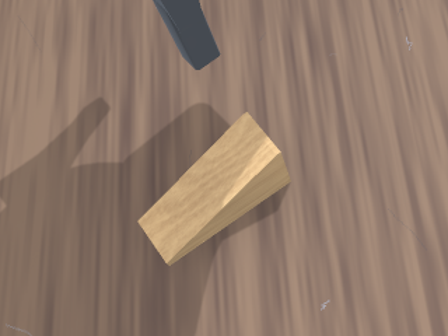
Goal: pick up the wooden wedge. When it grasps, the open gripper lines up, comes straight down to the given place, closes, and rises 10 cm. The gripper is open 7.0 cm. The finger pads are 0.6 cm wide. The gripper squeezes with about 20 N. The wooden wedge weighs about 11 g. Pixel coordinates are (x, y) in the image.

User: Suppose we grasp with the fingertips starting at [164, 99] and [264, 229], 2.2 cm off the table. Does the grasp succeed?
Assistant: No.
